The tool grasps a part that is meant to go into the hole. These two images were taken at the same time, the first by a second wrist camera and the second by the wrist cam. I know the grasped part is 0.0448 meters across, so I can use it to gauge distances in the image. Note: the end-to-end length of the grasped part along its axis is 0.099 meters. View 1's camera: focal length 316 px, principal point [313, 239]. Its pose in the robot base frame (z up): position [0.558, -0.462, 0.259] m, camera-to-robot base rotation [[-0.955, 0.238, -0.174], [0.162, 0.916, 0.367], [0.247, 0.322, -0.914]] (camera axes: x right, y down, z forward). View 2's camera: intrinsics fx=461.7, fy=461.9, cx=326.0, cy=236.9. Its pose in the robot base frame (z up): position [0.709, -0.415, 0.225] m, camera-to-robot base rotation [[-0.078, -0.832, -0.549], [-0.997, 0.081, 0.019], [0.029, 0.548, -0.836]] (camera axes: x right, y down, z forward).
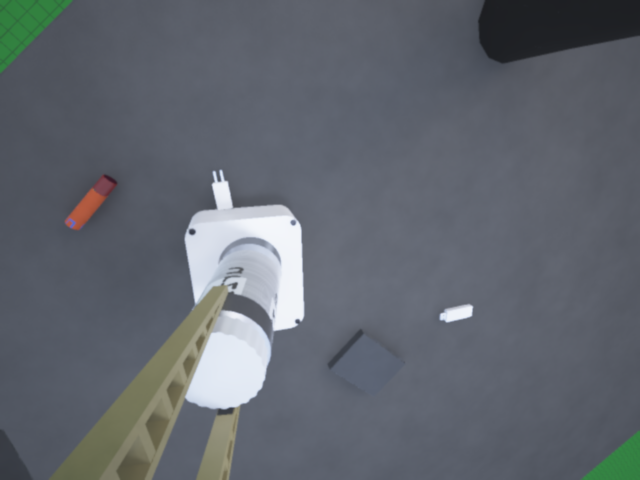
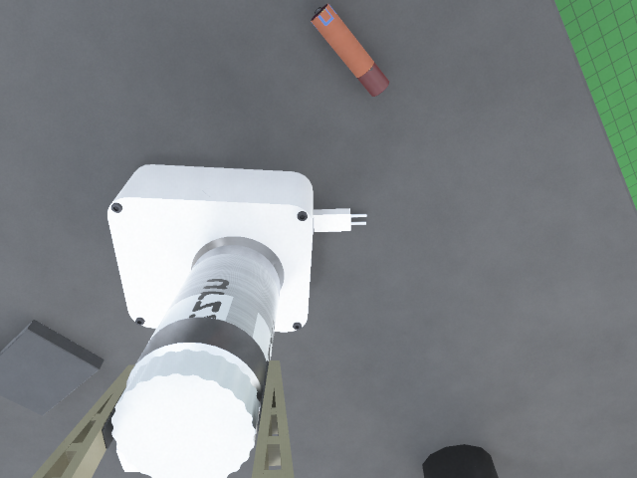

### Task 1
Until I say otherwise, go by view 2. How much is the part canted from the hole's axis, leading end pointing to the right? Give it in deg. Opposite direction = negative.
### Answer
3
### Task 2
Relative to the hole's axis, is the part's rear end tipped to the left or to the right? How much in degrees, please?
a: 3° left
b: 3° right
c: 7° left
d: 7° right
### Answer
a
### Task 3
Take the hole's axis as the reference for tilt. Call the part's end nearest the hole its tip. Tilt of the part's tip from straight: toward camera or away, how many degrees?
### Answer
Away, 12°
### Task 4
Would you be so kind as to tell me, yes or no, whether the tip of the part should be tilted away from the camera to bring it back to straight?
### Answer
No
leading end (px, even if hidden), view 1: [251, 271]
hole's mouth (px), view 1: [250, 266]
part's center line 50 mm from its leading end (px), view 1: [237, 310]
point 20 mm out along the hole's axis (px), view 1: [252, 278]
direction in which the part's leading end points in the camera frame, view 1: [-0.03, -0.35, 0.94]
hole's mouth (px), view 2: [238, 274]
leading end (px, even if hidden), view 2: [235, 285]
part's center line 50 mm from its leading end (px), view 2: [215, 341]
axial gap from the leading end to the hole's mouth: 8.4 mm
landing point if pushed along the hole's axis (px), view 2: [237, 274]
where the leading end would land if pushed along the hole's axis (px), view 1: [250, 266]
